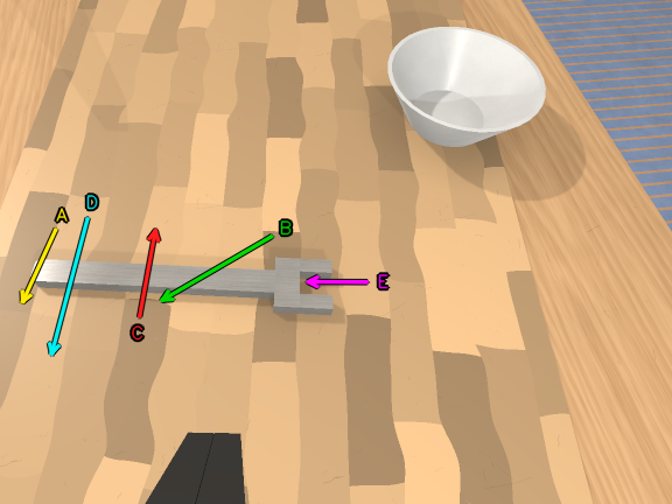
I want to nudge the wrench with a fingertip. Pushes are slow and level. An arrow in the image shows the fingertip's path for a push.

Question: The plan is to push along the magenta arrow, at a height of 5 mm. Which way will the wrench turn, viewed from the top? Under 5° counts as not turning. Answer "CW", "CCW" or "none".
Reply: none
